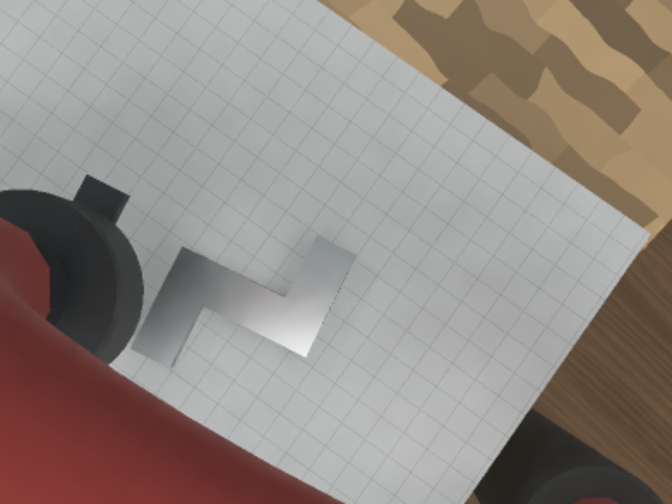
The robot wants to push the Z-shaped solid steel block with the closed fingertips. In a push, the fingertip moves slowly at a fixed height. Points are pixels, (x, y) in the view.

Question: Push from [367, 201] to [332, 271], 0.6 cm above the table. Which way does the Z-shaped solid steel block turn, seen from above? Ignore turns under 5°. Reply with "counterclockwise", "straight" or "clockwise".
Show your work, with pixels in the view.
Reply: In the view, it goes mostly down.
The center of mass is at [244, 301].
The push's line passes right of the center of mass.
Pushing down, right of the center of mass, turns it clockwise.
Answer: clockwise
